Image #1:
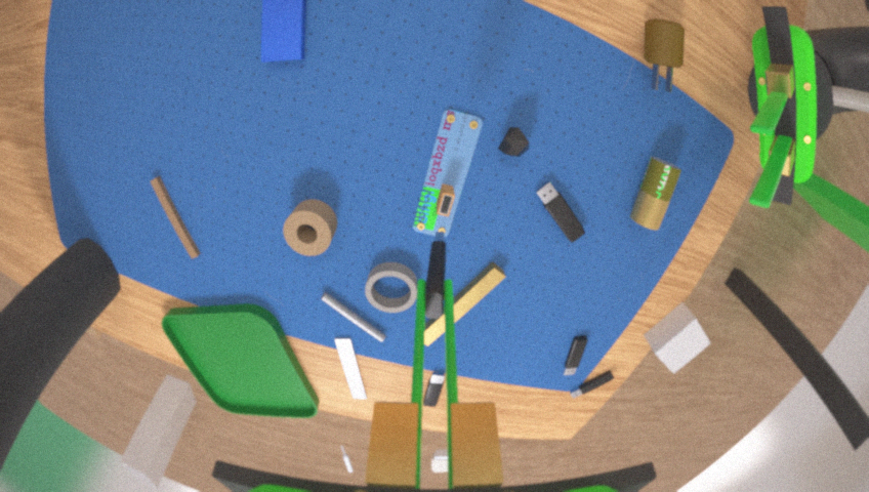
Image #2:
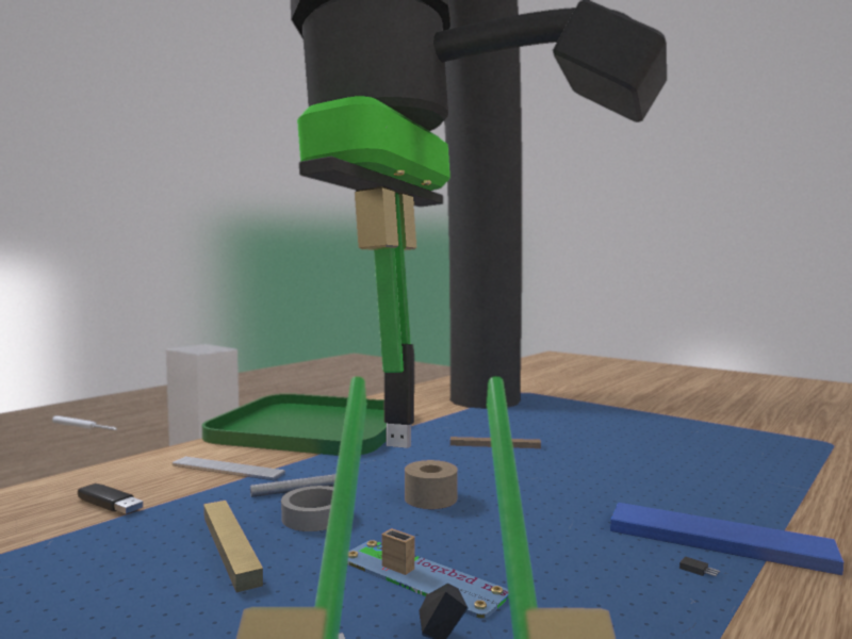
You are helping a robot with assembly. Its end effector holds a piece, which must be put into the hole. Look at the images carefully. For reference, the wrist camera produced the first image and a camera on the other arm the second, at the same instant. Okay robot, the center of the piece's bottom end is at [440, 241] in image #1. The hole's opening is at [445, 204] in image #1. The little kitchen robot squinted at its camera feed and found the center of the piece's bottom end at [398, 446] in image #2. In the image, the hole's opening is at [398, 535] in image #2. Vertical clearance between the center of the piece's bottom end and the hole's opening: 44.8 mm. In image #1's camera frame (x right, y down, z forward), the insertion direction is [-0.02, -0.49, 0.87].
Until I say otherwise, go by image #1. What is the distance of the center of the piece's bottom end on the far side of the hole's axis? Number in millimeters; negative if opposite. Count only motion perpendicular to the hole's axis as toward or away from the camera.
1.5
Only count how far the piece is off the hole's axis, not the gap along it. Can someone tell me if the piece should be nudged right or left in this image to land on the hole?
It should be nudged right.
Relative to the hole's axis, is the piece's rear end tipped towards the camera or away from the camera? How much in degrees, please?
away, 1°
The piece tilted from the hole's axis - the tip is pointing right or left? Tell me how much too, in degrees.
right, 5°
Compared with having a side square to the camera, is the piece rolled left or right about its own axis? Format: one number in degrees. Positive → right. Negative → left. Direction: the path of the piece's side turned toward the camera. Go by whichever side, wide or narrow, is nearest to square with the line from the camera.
-4
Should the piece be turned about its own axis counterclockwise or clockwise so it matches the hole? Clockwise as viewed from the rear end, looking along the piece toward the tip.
clockwise
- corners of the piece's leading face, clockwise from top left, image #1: [435, 231], [444, 231], [444, 250], [435, 250]
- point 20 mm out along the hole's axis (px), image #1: [447, 217]
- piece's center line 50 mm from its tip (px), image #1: [433, 302]
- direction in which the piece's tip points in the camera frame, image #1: [0.06, -0.52, 0.85]
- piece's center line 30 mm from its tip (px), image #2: [399, 388]
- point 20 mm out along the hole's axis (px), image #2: [398, 497]
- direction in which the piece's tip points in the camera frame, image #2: [-0.01, 1.00, 0.01]
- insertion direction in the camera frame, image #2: [0.00, 0.99, 0.10]
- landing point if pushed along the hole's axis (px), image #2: [398, 530]
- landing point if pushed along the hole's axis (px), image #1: [437, 207]
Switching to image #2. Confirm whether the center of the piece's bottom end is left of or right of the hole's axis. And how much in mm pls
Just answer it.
right, 0.3 mm
